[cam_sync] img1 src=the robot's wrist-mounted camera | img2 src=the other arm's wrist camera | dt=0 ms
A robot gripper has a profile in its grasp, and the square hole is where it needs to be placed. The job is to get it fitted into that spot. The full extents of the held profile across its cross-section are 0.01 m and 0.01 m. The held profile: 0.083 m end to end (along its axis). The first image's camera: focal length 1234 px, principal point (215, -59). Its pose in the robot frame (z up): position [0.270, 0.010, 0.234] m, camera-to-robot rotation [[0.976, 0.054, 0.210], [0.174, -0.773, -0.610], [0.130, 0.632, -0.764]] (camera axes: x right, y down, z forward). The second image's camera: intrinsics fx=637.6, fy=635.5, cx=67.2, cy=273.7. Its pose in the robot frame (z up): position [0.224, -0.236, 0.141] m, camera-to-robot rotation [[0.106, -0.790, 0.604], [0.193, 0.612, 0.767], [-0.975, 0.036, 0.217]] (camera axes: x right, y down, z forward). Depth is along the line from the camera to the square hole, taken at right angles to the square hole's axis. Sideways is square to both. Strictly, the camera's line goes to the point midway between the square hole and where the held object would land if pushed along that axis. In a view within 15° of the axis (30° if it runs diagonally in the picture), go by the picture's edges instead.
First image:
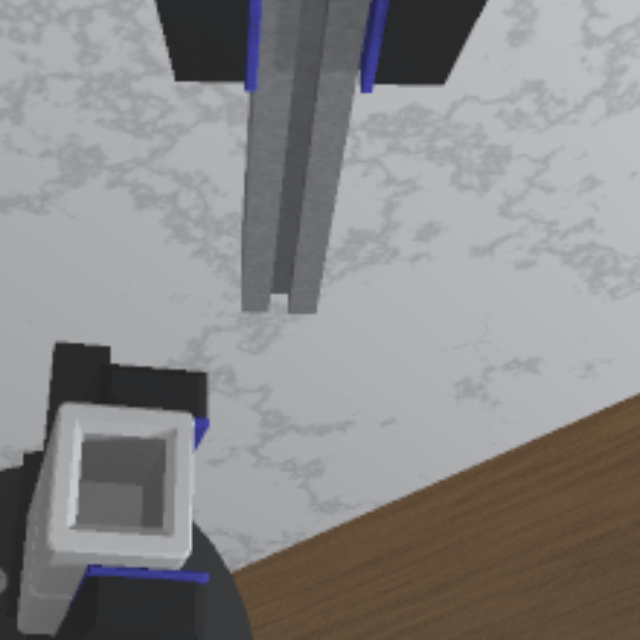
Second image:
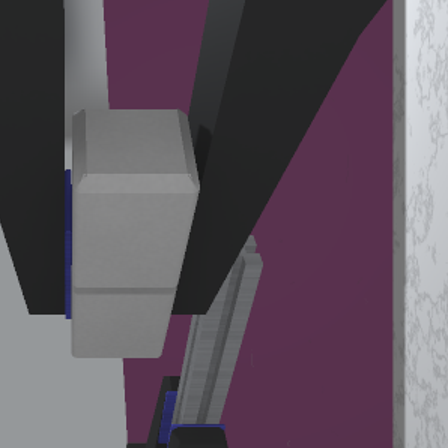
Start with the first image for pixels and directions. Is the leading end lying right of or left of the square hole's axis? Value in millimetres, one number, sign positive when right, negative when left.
6.0
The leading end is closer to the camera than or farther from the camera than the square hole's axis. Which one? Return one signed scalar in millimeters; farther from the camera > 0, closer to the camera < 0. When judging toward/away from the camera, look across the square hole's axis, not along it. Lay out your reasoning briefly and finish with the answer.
The first image: leading end at (277, 278), square hole at (123, 476)
The second image: leading end at (234, 249), square hole at (114, 321)
Let g be the gap along the axis, d the offset away from the first image's camera, and s the offset to the right in the first image
s ≈ 6.0 mm
In the first image it looks 31.0 mm out along the axis: 0.32 g + 0.95 d - 0.06 s = 31.0
In the second image it looks -18.5 mm out along the axis: 0.55 g - 0.45 d - 0.7 s = -18.5
Solving: g = 0.8 mm, d = 32.7 mm
Answer: 32.7
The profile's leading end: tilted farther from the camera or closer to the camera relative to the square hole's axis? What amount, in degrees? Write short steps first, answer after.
If it were straight, the profile would be seen about 29° from end-on
It's seen about 25° from end-on
Its rear end leans 29 - 25 = 4° closer to the camera, so its leading end points farther from the camera
Answer: 4° farther
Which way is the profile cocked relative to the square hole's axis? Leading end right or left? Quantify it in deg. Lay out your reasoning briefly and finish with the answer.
Leading end at (277, 278)
50 mm back along its center line: (300, 69)
If it were straight, that would be at (388, 73)
The difference has a component of 79.8 px left
At about 9.58 px/mm, that's 79.8 / 9.58 = 8.3 mm
Its rear end leans asin(8.3 / 50) = 10° that way, so its leading end points right
Answer: 10° right
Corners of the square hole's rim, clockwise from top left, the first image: (83, 429), (167, 436), (164, 526), (76, 519)
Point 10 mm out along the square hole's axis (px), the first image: (135, 449)
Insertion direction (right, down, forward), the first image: [-0.20, 0.64, 0.75]
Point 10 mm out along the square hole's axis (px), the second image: (111, 347)
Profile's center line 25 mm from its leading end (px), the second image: (216, 328)
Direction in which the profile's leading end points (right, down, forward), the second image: [0.00, -0.74, -0.67]
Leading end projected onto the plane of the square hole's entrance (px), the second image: (236, 245)
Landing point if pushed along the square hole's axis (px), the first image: (275, 281)
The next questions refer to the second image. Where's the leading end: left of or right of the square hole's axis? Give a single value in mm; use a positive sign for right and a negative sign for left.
20.5
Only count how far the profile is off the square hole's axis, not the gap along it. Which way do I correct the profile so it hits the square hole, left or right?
left
